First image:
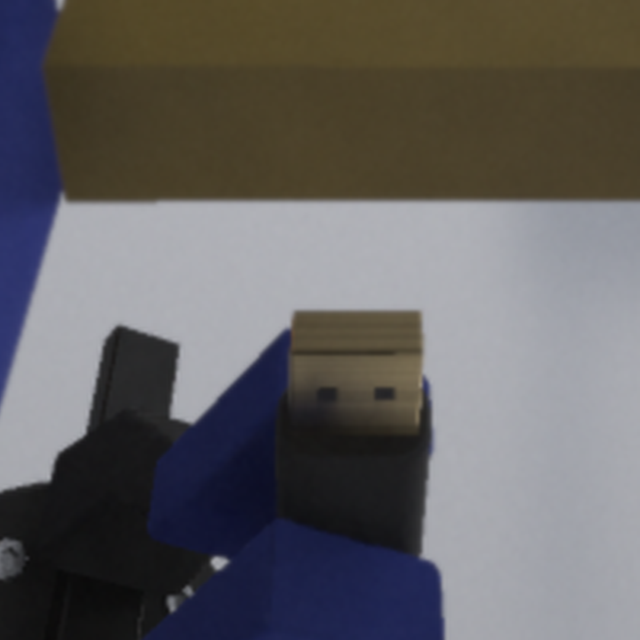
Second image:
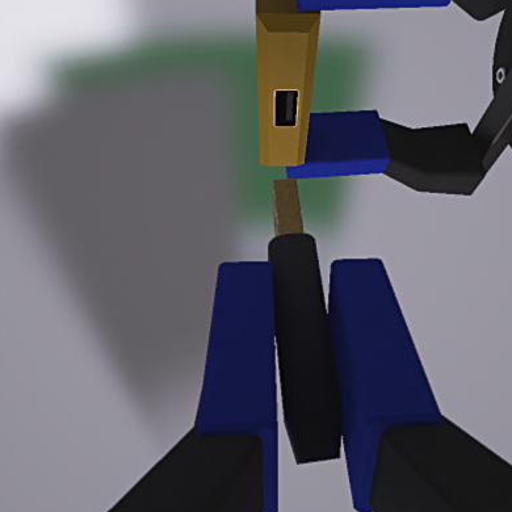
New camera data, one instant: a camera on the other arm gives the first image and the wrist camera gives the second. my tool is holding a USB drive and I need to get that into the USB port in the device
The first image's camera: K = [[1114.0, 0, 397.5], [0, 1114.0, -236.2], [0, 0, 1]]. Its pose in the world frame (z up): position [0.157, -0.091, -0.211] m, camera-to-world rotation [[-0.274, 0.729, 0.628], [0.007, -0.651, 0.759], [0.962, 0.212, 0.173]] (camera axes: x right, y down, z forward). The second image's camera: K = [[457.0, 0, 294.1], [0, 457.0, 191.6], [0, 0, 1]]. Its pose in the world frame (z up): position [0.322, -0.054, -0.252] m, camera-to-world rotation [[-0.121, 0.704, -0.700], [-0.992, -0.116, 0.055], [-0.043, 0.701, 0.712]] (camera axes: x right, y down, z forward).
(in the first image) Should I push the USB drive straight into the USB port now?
Not yet. Swing the USB drive's tail end 4° to the far side, pivoting on its tip. Shift the USB drive 3.1 mm right and 1.3 mm to the near side. Then guide it straight in.
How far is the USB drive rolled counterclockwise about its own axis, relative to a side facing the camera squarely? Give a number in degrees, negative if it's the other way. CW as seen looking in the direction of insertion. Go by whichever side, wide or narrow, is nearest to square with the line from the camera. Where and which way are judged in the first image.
-2
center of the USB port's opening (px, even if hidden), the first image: (402, 155)
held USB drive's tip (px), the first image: (357, 330)
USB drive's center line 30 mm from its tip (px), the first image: (350, 525)
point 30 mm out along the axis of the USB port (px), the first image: (388, 377)
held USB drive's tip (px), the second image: (283, 194)
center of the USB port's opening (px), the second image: (285, 109)
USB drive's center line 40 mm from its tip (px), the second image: (311, 414)
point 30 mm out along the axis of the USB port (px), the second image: (291, 223)
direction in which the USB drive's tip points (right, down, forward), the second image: [-0.12, -0.85, 0.51]
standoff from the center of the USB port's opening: 25.0 mm
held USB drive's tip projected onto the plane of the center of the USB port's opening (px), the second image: (279, 100)
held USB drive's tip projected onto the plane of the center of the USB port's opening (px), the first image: (363, 140)
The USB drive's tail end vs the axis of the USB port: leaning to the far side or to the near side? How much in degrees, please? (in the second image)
0°
